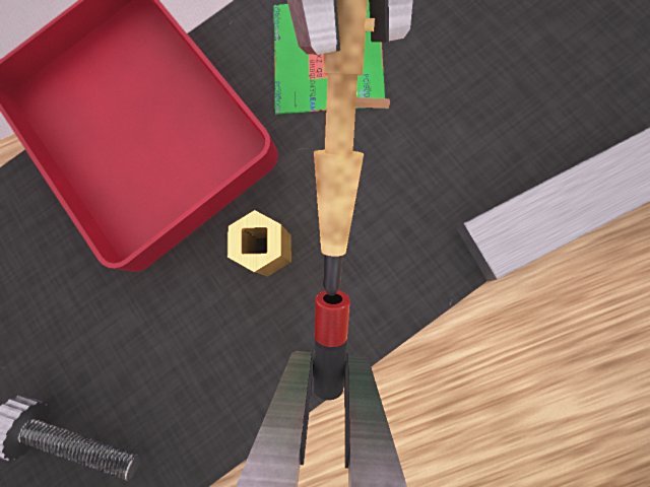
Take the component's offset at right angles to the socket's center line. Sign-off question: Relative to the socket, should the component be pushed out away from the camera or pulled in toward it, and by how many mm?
Out away from the camera, 1 mm

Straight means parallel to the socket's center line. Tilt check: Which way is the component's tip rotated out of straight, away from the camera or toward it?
The tip is rotated 8° toward the camera.

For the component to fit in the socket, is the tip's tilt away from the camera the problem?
No
